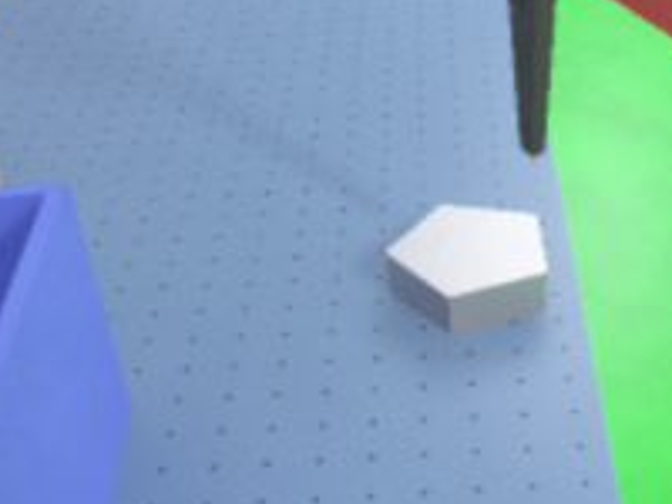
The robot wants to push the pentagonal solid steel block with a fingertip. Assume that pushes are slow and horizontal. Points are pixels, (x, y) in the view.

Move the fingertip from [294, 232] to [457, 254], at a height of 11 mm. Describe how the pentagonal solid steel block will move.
It slides along with almost no turn.
